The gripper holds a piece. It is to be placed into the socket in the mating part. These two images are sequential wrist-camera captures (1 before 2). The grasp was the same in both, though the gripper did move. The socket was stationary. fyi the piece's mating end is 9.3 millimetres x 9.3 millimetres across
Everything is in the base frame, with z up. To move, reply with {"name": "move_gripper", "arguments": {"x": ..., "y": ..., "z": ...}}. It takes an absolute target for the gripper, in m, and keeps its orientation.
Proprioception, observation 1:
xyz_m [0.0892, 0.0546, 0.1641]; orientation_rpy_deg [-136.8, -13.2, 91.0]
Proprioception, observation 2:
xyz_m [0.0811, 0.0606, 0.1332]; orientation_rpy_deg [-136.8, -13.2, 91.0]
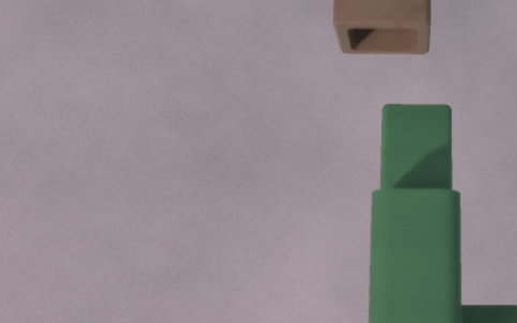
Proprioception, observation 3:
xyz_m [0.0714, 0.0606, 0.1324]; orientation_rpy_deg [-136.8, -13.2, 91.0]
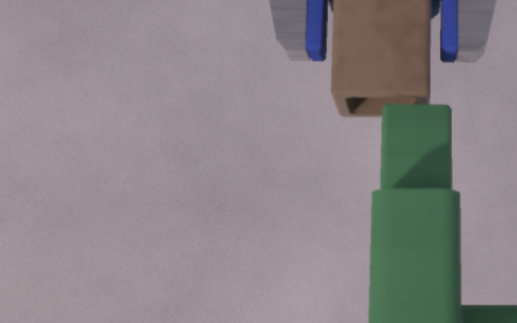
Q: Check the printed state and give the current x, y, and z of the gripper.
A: [0.0714, 0.0606, 0.1324]
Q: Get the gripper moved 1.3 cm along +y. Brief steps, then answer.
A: Now at [0.0714, 0.0606, 0.1324]
Move by [0.0000, 0.0130, 0.0000]
x: 0.0714 + 0.0000 = 0.0714
y: 0.0606 + 0.0130 = 0.0736
z: 0.1324 + 0.0000 = 0.1324
=> {"name": "move_gripper", "arguments": {"x": 0.0714, "y": 0.0736, "z": 0.1324}}
